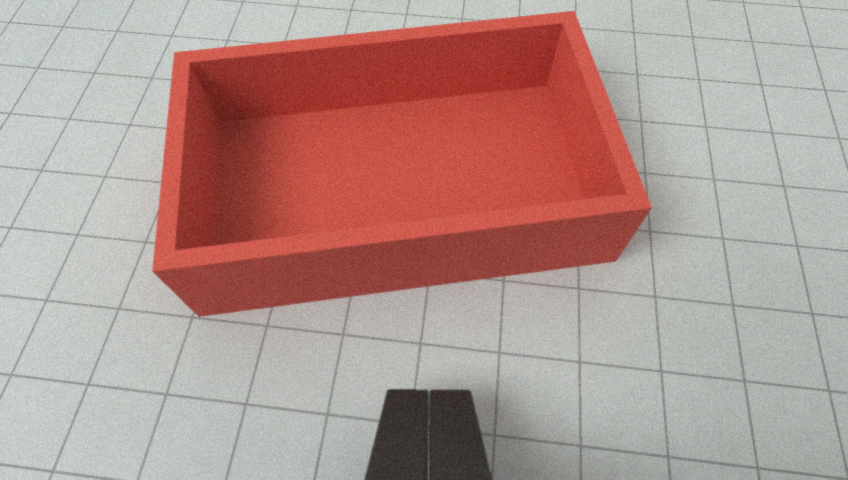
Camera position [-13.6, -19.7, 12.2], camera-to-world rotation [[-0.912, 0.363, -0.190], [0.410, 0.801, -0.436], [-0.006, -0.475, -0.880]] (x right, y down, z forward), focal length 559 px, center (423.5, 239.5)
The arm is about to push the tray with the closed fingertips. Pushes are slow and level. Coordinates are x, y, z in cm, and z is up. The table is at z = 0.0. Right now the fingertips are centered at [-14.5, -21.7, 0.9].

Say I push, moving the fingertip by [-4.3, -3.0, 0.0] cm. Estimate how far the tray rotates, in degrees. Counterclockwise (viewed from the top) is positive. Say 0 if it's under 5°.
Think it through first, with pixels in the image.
The push goes from [428, 416] to [542, 217].
In the image, it goes mostly up.
The center of mass is at [395, 165].
The push's line passes right of the center of mass.
Pushing up, right of the center of mass, turns it counterclockwise.
Answer: 16

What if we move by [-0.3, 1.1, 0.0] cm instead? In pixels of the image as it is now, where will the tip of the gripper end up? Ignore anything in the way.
[467, 466]

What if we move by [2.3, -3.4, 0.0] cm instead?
[268, 311]

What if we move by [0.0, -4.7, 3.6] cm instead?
[320, 128]
